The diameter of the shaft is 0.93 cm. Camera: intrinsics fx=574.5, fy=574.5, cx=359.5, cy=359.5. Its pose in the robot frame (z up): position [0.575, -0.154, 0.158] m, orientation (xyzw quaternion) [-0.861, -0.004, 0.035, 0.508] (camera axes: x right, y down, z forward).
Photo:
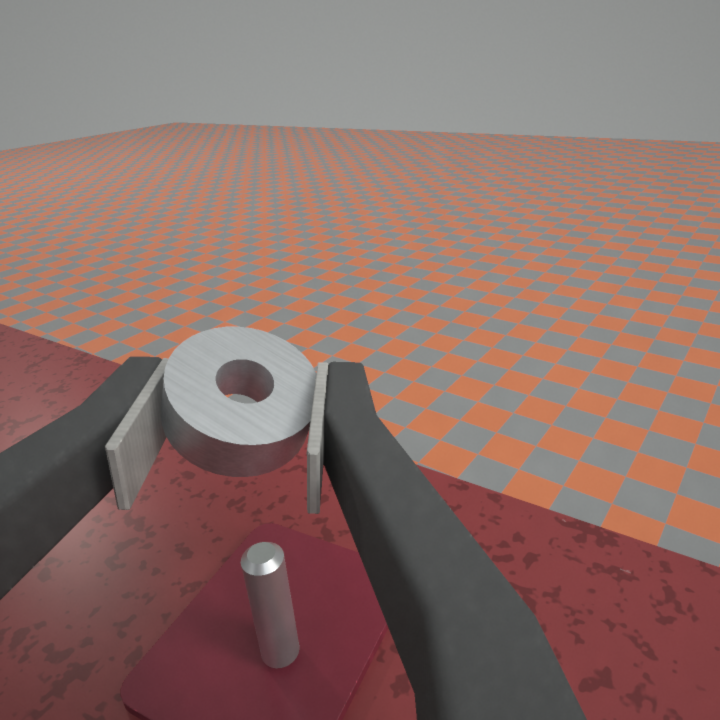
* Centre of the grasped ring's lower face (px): (237, 415)
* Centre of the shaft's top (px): (261, 552)
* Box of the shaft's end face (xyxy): [247, 542, 275, 564]
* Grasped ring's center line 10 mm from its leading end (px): (245, 381)
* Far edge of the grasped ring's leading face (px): (233, 361)
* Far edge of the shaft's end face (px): (259, 542)
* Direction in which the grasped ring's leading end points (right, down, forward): [-0.29, 0.68, 0.68]
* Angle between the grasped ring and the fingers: 73°
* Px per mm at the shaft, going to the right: 4.8
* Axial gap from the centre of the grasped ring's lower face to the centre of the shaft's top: 33.3 mm
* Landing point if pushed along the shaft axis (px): (261, 541)
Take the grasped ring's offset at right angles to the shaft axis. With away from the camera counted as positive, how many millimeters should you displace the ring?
-3.3 mm
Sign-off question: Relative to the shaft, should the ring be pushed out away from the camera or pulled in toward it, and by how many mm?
In toward the camera, 3.3 mm
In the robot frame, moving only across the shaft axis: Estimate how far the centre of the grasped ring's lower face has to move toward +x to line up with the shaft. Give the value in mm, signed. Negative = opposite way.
0.6
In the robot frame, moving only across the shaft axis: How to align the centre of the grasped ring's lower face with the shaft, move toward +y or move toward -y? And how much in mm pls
-y, 3.3 mm
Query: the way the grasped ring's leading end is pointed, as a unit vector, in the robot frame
[-0.35, 0.25, -0.90]
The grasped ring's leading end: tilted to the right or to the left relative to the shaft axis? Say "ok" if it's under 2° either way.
Left
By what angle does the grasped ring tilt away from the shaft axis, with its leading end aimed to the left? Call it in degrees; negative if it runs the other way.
15
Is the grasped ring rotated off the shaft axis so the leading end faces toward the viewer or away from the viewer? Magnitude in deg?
Away, 21°
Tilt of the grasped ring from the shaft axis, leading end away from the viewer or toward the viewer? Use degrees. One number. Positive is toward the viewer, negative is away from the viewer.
-21
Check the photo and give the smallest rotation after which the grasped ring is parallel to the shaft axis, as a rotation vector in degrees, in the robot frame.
[-15, -21, 0]
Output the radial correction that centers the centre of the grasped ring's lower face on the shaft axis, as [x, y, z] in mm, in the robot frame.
[0.6, -3.3, 0.0]
